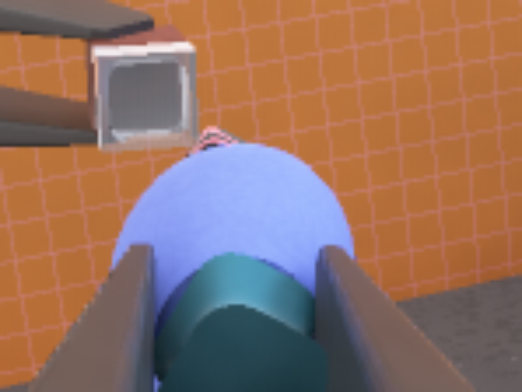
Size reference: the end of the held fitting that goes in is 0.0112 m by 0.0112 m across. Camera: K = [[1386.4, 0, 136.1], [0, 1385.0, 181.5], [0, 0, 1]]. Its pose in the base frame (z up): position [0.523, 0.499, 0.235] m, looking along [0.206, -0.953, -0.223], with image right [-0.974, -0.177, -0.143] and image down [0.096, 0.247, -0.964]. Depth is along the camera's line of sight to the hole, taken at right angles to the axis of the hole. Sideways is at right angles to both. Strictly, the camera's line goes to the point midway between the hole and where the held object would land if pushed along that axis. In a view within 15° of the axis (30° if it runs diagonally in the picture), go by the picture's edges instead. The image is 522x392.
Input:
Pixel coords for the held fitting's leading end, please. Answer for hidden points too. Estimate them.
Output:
(224, 178)
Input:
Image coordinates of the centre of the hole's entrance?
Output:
(148, 101)
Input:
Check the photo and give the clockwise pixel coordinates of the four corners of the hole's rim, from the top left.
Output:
(107, 65), (186, 60), (188, 137), (111, 142)
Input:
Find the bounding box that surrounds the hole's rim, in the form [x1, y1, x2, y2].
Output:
[107, 60, 188, 142]
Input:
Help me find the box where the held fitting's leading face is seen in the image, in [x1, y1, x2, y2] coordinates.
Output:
[172, 127, 277, 227]
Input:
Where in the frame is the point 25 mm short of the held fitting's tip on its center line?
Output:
(228, 246)
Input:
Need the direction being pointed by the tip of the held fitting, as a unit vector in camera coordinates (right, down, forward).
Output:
[0.04, -0.28, 0.96]
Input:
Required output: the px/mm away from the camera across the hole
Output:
6.6
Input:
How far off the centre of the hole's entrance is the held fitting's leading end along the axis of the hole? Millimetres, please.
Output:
Hard to tell when looking along the axis: about 35 to 57 mm. A look from the side would help.
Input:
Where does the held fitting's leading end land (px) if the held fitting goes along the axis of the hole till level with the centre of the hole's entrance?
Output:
(177, 106)
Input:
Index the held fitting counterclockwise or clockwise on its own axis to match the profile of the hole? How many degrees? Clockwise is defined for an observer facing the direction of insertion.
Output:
31° counterclockwise
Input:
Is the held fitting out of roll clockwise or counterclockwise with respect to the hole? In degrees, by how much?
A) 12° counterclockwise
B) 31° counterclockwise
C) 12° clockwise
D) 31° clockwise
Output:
D
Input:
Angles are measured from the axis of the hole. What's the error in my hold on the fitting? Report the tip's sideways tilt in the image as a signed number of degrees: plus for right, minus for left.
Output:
8°
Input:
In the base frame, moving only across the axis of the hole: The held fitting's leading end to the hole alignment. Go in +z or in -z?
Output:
+z
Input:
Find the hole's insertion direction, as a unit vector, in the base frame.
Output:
[0.28, -0.96, 0.07]
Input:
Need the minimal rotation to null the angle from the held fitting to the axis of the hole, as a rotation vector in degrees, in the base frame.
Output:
[-1, 0, 9]
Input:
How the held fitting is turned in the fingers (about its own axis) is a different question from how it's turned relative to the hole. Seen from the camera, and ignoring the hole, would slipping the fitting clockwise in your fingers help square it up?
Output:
No
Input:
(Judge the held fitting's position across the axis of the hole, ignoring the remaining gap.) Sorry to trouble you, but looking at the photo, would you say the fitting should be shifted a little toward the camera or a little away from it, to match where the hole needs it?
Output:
toward
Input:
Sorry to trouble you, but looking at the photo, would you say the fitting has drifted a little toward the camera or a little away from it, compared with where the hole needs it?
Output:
away
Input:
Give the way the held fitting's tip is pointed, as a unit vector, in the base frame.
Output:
[0.13, -0.99, 0.05]
